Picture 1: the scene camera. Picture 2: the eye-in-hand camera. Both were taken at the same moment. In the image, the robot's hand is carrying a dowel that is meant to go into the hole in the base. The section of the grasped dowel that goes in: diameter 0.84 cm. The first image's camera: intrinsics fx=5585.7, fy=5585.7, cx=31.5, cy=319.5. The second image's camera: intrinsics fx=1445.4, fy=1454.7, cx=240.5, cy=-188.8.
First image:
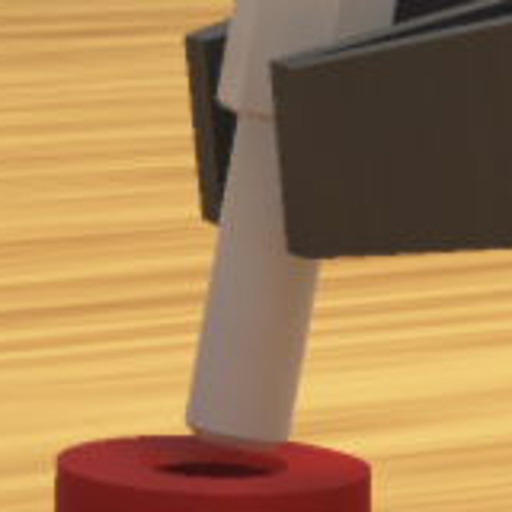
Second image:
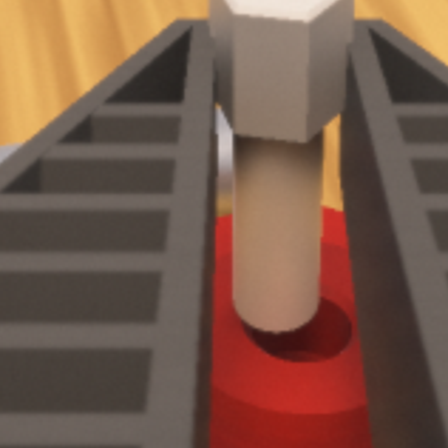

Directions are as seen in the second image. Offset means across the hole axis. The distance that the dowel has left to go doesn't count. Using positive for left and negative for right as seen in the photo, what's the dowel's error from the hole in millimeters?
+2.6 mm
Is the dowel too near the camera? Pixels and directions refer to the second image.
Yes
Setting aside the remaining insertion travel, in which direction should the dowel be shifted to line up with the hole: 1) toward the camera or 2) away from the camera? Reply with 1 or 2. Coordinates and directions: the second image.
2
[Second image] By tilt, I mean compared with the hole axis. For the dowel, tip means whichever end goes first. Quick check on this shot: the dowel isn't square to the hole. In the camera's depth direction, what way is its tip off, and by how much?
Away from the camera, 8.5°
